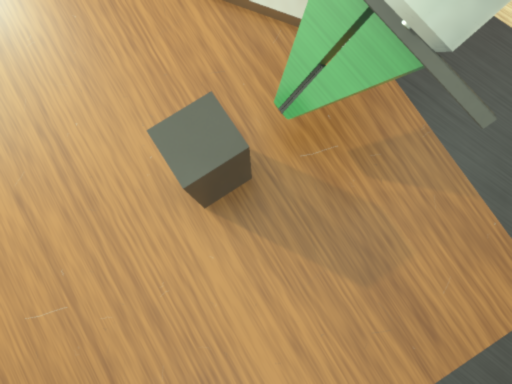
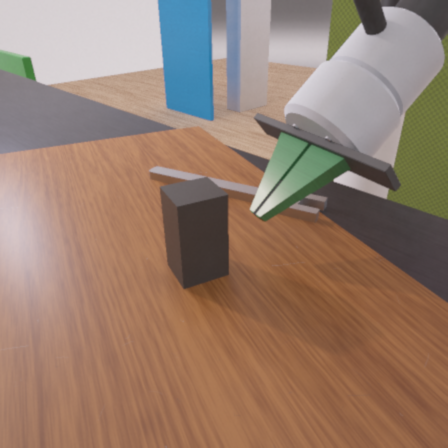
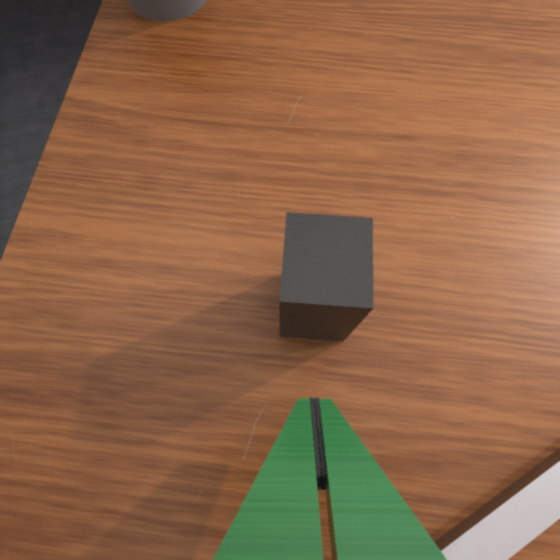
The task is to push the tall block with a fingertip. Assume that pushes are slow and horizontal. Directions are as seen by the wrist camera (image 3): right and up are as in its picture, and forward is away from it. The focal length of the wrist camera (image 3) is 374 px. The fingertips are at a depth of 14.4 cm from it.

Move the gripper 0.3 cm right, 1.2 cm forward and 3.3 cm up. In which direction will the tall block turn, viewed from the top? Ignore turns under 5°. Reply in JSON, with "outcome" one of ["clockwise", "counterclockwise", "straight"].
{"outcome": "straight"}
